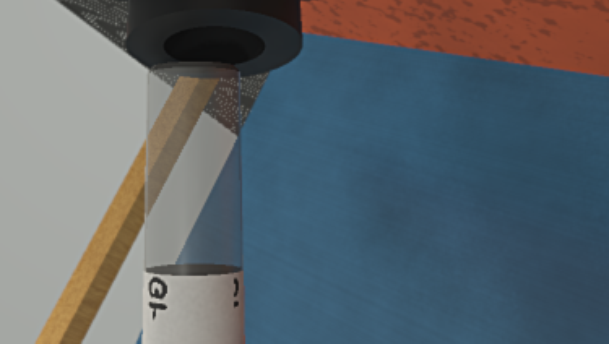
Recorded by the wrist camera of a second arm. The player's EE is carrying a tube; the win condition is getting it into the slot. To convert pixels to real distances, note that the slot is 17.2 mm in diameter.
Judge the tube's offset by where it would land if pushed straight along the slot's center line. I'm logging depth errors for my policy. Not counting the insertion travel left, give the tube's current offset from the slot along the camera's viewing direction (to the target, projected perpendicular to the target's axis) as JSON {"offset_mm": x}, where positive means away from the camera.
{"offset_mm": 3.6}
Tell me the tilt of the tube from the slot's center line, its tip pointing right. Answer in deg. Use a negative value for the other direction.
-1
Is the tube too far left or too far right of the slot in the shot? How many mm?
Left, 3.5 mm
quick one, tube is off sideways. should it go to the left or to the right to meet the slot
to the right
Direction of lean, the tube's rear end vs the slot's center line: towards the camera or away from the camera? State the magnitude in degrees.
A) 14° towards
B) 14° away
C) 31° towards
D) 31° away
B
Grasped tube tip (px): [193, 67]
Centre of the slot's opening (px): [214, 47]
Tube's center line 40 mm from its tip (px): [193, 322]
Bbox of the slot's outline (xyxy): [163, 26, 265, 66]
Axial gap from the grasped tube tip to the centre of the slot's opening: 2.2 mm
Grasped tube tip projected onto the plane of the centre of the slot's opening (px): [194, 55]
